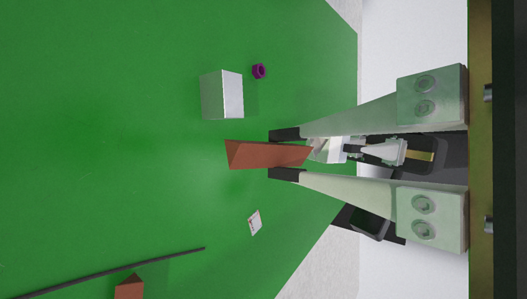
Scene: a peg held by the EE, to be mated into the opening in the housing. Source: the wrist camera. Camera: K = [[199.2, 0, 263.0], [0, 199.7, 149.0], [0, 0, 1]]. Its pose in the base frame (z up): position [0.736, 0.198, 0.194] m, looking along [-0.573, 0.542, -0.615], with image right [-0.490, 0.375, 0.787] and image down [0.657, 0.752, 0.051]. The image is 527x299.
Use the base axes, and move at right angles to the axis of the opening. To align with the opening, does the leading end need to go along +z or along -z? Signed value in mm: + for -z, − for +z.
7.8
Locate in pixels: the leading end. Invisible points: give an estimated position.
(303, 152)
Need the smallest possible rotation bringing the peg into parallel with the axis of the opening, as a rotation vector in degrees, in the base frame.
[1, 2, 0]
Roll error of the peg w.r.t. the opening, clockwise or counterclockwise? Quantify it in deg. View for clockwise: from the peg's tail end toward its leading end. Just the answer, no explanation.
0 deg
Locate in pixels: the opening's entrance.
(316, 144)
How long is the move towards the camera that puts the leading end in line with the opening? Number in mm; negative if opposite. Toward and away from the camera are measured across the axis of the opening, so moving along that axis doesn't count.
-8.0
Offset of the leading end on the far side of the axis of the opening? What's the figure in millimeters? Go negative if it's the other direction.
-8.0
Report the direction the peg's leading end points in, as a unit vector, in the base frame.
[-0.73, 0.65, 0.20]
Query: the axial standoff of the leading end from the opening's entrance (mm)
27.5
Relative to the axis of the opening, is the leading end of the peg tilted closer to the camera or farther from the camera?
farther
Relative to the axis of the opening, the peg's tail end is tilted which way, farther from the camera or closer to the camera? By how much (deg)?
2 deg closer
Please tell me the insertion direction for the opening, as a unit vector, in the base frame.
[-0.72, 0.65, 0.24]
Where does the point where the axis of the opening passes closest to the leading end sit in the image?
(296, 143)
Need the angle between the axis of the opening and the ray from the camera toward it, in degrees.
37
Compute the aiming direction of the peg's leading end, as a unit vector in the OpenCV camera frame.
[0.76, 0.02, 0.65]
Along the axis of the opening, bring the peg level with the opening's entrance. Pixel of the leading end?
(324, 152)
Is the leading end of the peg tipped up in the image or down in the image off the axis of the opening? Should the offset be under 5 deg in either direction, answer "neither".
neither
